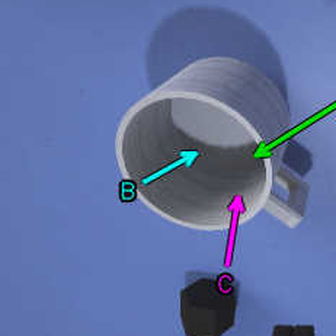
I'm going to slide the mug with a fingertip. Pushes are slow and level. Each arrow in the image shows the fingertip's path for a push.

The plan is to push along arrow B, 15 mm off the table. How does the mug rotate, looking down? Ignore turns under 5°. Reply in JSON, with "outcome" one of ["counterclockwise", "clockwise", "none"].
{"outcome": "none"}
